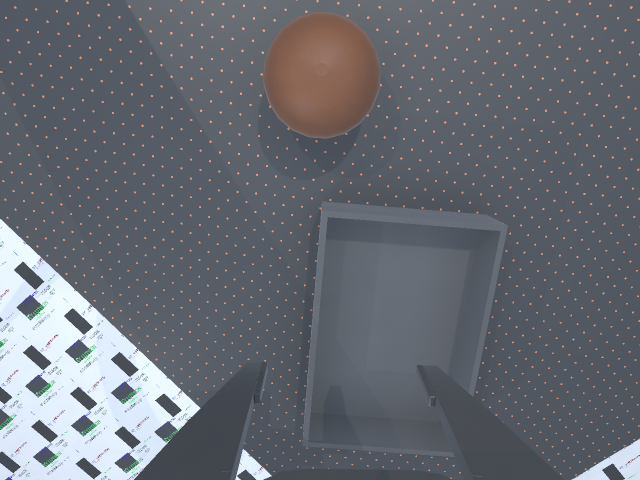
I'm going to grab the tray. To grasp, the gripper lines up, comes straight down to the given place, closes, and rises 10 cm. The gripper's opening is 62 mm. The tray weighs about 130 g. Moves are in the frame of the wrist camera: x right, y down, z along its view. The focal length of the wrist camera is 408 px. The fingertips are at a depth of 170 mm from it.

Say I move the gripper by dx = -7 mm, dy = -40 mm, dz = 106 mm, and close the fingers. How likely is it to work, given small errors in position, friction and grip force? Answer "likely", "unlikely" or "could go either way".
likely
